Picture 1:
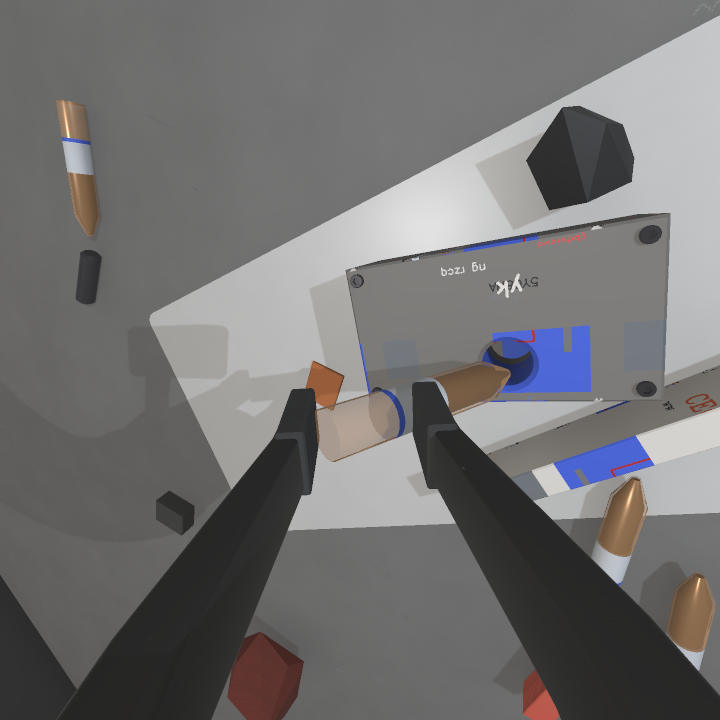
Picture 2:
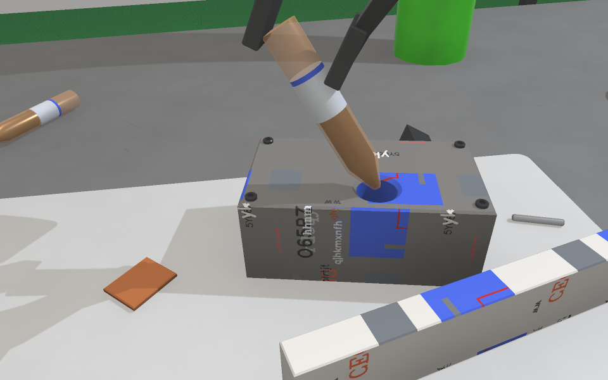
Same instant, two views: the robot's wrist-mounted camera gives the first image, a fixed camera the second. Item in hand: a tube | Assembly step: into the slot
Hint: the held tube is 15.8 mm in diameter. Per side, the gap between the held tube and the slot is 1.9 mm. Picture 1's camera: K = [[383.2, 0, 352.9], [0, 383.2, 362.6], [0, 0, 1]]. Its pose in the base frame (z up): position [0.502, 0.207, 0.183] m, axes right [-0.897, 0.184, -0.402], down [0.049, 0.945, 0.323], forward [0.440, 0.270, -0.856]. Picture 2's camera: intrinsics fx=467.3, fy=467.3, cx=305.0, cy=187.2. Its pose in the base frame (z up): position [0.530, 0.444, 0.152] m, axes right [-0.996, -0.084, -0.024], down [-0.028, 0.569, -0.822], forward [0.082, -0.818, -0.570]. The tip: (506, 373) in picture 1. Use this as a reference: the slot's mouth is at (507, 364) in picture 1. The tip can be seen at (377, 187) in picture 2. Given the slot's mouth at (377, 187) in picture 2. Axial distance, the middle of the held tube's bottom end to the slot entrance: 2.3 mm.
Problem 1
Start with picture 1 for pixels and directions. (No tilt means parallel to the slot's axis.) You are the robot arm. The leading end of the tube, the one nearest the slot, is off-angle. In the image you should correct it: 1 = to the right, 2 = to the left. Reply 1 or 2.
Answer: 2
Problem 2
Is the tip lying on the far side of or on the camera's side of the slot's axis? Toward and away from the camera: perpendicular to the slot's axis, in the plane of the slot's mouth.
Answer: far side
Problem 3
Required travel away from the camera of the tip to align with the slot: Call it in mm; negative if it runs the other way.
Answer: -2.9
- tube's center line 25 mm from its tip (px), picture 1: (464, 387)
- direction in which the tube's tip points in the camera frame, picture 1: [0.83, -0.20, 0.52]
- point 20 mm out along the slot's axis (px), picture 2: (379, 151)
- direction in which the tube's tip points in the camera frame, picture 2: [0.53, 0.77, 0.35]
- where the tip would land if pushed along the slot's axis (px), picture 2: (376, 191)
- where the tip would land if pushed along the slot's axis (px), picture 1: (506, 371)
